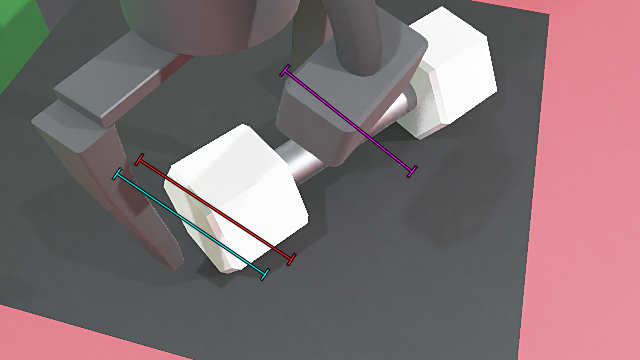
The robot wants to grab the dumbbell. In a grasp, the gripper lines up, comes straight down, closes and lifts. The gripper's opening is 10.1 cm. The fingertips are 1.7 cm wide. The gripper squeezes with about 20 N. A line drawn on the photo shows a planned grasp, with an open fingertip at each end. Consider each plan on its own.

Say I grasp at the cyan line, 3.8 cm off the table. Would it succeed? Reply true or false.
false

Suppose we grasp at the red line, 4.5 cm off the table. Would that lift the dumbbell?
No.

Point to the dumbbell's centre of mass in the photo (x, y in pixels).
(340, 132)
